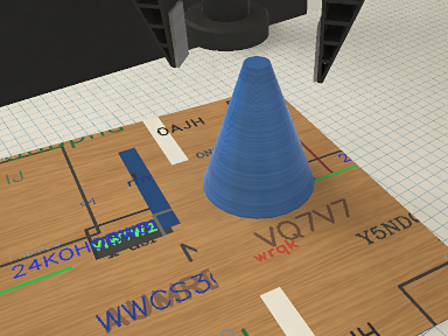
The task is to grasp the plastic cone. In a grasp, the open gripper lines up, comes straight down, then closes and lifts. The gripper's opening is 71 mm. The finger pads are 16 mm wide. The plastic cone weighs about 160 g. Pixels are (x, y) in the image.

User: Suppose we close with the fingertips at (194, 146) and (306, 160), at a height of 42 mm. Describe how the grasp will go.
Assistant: It slips out as the fingers close.
